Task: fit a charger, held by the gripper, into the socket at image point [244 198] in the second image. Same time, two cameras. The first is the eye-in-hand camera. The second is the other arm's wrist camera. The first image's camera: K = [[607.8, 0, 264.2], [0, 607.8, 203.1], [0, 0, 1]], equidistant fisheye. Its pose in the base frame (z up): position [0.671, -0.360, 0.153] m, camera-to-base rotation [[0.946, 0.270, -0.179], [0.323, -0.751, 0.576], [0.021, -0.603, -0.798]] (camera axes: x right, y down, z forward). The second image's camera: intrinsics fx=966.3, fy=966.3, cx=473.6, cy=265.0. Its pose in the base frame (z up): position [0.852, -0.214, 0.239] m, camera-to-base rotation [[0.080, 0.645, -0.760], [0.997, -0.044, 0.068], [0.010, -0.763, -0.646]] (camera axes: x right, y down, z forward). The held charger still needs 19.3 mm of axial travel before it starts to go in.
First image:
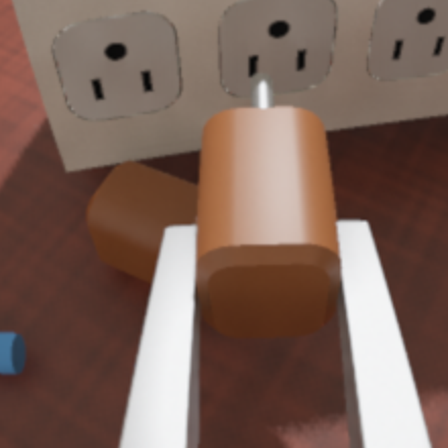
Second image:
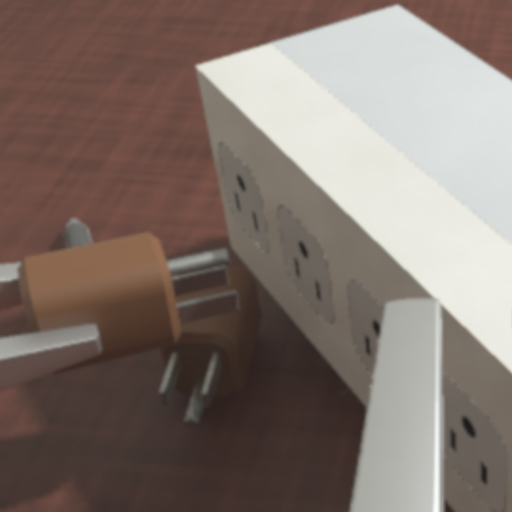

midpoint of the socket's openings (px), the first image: (119, 70)
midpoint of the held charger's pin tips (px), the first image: (261, 100)
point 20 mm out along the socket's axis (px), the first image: (124, 126)
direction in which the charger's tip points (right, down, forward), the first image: [-0.03, -0.77, 0.64]
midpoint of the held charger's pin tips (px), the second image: (230, 272)
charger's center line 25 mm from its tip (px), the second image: (140, 293)
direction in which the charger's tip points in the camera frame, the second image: [0.91, -0.22, 0.36]
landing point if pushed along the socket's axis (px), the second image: (291, 247)
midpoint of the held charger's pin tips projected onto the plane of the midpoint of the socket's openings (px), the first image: (245, 48)
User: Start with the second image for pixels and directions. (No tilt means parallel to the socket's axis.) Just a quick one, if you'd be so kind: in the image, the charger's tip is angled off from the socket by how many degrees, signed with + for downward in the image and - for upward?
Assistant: +9°
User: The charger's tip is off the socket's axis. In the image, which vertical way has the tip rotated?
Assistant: Down
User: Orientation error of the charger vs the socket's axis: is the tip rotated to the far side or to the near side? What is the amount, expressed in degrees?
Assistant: 7 degrees to the near side
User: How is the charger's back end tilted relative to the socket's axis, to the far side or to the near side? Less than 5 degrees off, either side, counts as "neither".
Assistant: far side
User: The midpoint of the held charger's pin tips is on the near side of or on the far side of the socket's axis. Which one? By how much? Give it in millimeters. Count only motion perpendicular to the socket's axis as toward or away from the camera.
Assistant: 25 mm to the near side
